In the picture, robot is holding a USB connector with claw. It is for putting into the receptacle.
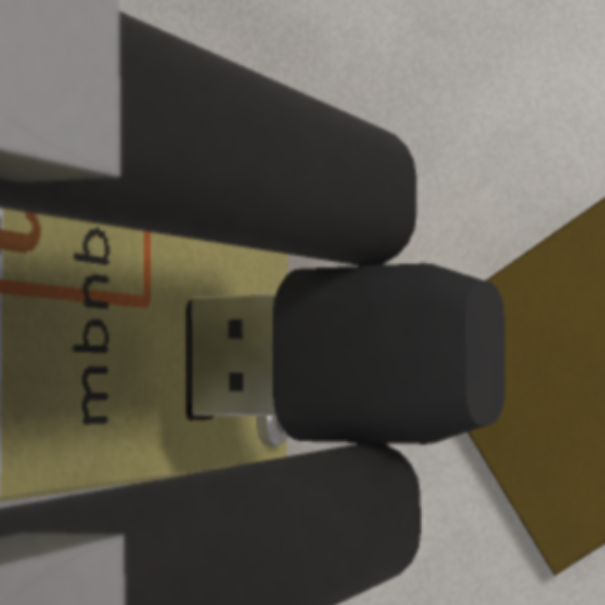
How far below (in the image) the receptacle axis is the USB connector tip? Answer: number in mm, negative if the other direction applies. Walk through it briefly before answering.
Tip at (205,355), receptacle at (200,360)
Gap along the axis ≈ 6.7 mm
Pushed straight in, it lands at (148,356)
Its miss has a component of 4.8 px up in the image
Scale that way ≈ 9.25 px/mm
Offset = 4.8 / 9.25 = 0.5 mm
So: -0.5
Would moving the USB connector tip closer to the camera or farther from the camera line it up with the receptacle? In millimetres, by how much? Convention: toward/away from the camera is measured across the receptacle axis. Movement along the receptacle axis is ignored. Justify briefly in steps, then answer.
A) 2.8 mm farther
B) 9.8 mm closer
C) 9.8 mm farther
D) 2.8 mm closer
Tip at (205,355), receptacle at (200,360)
Gap along the axis ≈ 6.7 mm
Pushed straight in, it lands at (148,356)
Its miss has a component of 51.7 px closer to the camera
Scale that way ≈ 5.3 px/mm
Offset = 51.7 / 5.3 = 9.8 mm
So: C
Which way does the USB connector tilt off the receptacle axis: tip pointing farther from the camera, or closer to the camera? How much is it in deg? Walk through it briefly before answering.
Tip at (205,355)
30 mm back along its center line: (461,353)
If it were straight, that would be at (483,351)
The difference has a component of 17.7 px closer to the camera
At about 3.48 px/mm, that's 17.7 / 3.48 = 5.1 mm
Its back end leans asin(5.1 / 30) = 10° that way, so its tip points farther from the camera
So: farther, 10°
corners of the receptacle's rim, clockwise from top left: (188,304), (212,306), (211,415), (187,416)
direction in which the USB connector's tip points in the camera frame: [-0.92, 0.01, 0.39]
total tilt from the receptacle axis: 10°
